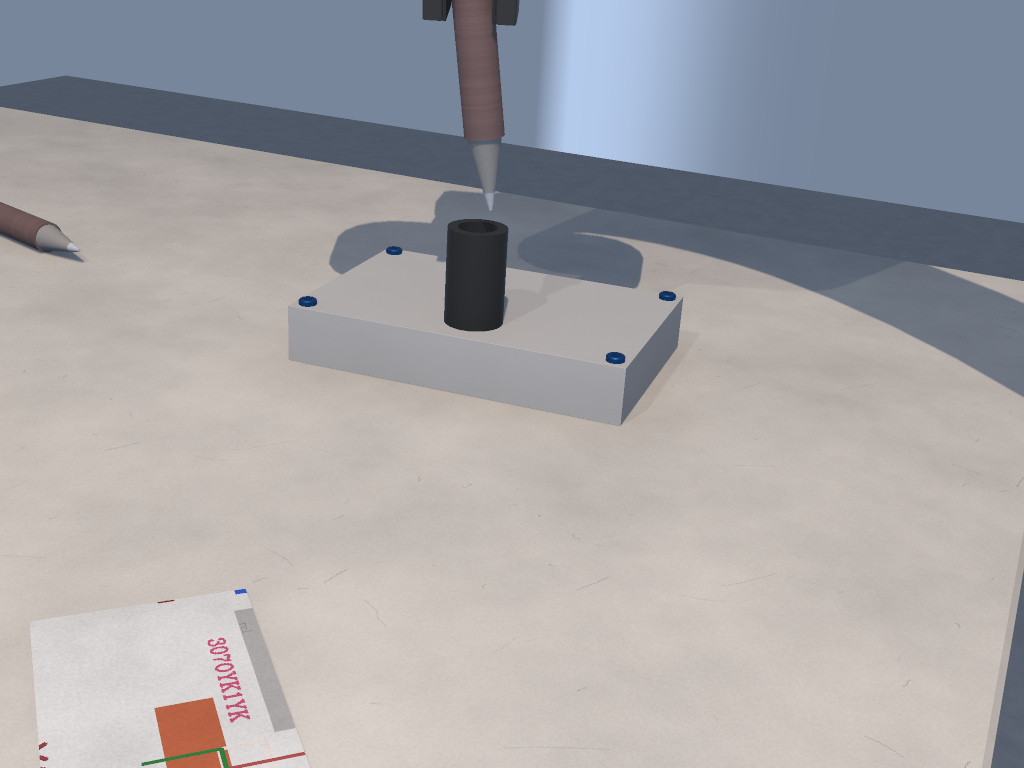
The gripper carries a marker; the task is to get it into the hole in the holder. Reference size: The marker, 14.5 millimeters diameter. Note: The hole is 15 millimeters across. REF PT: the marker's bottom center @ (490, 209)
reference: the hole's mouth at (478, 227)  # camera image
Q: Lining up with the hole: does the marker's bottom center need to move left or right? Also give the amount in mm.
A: Left, 4 mm
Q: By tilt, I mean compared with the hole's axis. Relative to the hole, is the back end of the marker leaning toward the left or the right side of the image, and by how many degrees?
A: Toward the left side, 8 degrees
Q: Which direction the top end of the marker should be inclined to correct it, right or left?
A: It should be inclined to the right.
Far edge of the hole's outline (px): (478, 221)
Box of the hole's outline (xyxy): [457, 221, 498, 232]
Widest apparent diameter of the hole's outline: 41 px
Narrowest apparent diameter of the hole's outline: 11 px
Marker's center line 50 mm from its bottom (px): (478, 69)
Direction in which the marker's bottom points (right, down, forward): [0.08, 0.92, 0.38]
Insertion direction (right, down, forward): [-0.06, 0.92, 0.39]
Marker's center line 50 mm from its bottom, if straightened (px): (498, 69)
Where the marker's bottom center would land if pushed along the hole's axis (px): (489, 230)
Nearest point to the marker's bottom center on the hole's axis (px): (478, 206)
